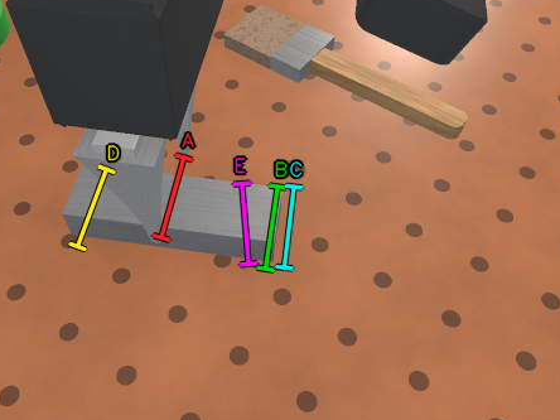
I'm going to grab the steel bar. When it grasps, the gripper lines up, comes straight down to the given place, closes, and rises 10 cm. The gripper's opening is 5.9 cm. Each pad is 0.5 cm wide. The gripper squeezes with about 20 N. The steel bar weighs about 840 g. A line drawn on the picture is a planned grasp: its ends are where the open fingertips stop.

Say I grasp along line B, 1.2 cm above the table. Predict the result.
It swings in the fingers, since they grip too far from its center of mass.
